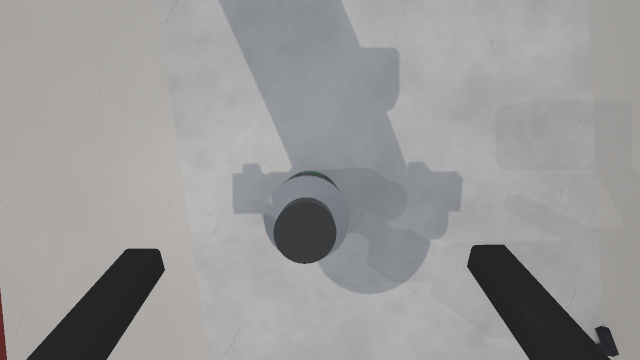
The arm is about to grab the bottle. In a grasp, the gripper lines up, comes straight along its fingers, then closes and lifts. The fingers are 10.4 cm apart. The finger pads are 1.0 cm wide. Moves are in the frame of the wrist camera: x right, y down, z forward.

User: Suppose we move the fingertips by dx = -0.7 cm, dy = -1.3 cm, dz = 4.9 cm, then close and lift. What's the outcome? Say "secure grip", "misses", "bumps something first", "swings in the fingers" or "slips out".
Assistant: secure grip

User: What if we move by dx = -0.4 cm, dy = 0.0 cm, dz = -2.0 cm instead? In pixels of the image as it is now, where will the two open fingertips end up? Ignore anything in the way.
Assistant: (111, 277) and (485, 272)

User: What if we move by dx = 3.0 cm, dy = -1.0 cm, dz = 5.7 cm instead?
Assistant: (275, 212) and (472, 210)
